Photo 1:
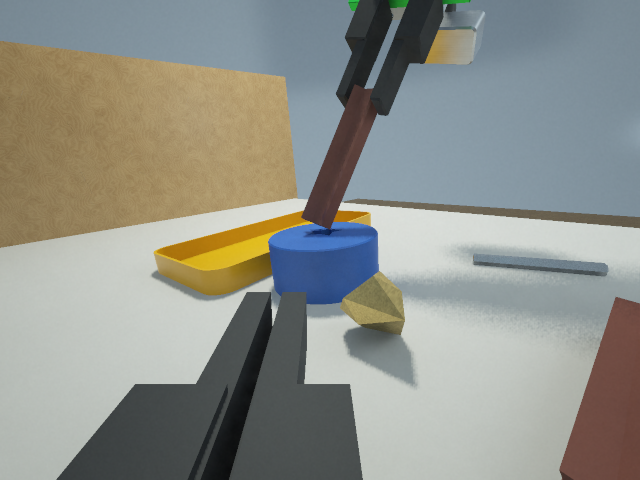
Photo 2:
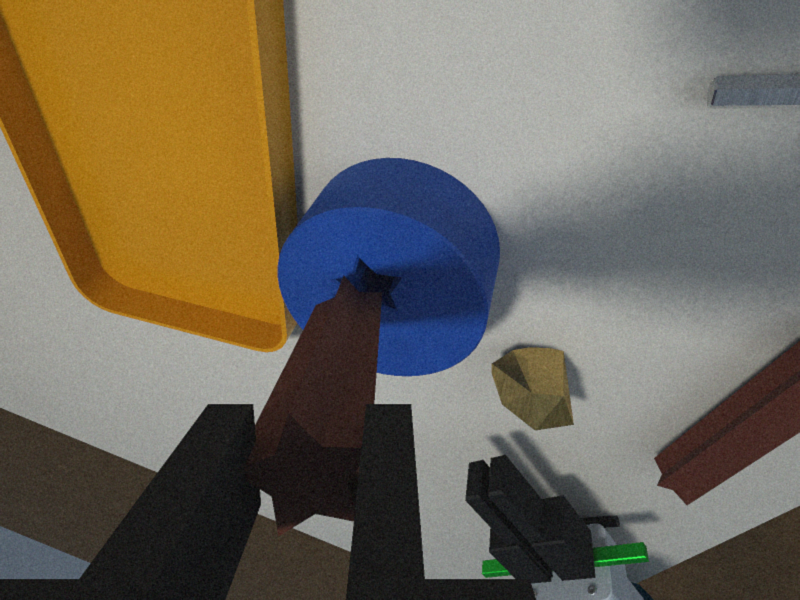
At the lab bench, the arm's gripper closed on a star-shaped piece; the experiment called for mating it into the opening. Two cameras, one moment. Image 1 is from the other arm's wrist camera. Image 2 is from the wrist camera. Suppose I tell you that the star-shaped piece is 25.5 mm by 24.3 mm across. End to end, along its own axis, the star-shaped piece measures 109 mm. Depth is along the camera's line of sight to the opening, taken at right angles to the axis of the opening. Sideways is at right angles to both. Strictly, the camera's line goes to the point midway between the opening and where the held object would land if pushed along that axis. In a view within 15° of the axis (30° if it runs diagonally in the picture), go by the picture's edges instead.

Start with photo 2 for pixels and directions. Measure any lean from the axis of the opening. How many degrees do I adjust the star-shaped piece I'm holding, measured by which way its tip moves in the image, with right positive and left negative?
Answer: 4°
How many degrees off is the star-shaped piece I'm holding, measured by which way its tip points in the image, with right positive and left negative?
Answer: -4°
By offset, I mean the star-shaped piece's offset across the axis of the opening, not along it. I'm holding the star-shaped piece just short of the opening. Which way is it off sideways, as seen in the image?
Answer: Left.
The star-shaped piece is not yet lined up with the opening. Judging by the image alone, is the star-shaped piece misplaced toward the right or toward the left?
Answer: Toward the left
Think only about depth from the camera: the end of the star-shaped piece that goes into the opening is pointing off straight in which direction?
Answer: Away from the camera
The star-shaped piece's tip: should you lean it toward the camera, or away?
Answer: toward
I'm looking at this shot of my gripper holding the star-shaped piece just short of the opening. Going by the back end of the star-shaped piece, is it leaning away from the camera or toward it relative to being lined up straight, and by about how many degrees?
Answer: Toward the camera, 30°
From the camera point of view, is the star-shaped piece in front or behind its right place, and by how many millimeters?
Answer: Behind, 6.5 mm
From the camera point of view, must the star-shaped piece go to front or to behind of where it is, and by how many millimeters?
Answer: To front, 6.5 mm
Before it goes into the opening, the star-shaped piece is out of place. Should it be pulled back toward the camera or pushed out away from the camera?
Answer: Pulled back
